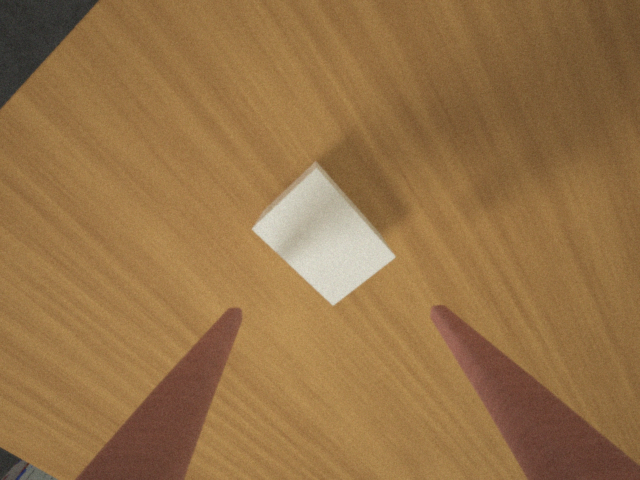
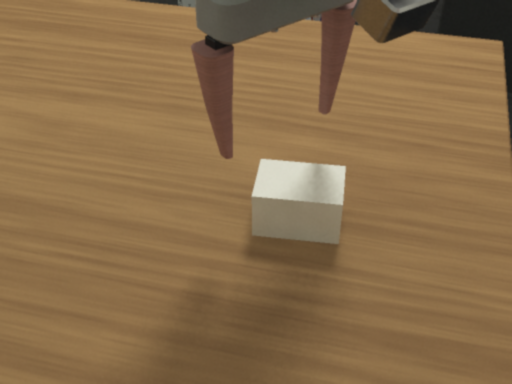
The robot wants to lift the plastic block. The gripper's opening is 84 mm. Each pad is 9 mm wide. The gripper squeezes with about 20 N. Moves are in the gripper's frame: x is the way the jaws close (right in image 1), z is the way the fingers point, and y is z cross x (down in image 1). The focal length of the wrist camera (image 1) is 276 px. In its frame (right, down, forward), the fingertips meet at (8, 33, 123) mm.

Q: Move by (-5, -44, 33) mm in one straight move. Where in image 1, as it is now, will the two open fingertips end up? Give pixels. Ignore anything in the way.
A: (239, 199) and (406, 199)

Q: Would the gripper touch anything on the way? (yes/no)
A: no

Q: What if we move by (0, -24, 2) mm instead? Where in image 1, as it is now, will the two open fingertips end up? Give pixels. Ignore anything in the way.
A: (237, 263) and (437, 261)

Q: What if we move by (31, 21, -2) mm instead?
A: (313, 354) and (491, 351)

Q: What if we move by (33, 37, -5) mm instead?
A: (318, 384) and (492, 381)

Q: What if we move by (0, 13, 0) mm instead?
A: (245, 338) and (426, 335)

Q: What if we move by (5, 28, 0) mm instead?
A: (258, 362) and (432, 359)

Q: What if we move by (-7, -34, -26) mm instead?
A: (187, 275) and (456, 272)

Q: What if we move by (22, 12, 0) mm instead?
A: (292, 336) and (473, 333)
